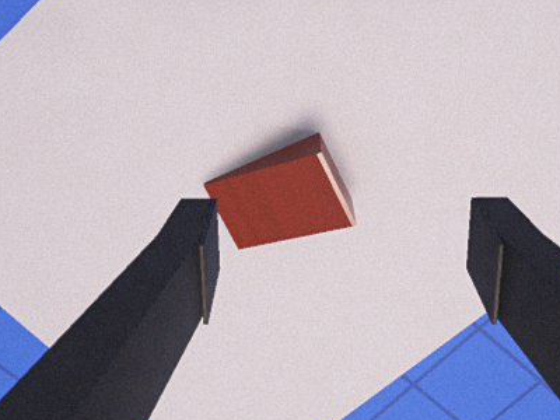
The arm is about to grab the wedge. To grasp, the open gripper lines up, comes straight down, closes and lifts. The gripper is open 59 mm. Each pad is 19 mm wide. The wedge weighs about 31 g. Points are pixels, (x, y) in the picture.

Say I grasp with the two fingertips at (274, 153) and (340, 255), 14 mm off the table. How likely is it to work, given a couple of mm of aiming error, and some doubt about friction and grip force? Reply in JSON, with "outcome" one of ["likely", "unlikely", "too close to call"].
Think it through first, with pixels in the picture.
Way in: clear.
The fingers overlap it by 11 mm from their tips.
Width at the pads: 38 mm
Once gripped, the pads press on it head-on.
Weight: about 31 g
Center of mass: (293, 192), 4 mm horizontally from the middle of where it's gripped
The pads can hold that.
Answer: {"outcome": "likely"}
